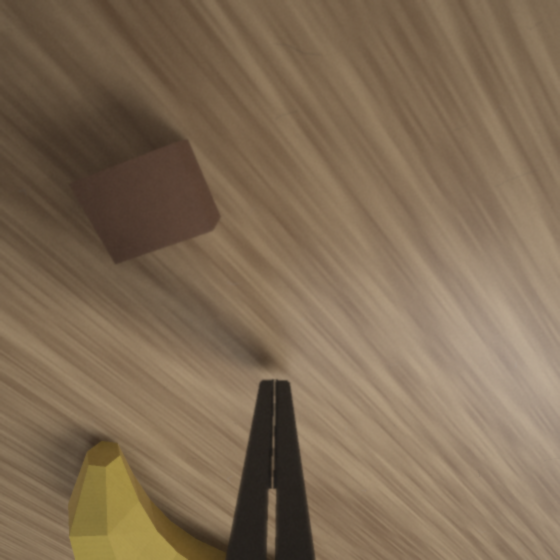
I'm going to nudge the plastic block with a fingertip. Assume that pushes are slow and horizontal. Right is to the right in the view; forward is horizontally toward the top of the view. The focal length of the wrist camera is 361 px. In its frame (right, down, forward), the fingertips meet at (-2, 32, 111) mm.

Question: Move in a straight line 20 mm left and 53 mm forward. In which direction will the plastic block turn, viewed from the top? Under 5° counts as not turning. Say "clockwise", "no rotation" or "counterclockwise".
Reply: counterclockwise

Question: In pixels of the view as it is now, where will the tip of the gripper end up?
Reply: (191, 216)

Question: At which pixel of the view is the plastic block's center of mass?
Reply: (151, 201)

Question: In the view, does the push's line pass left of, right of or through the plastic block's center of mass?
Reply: Right of it
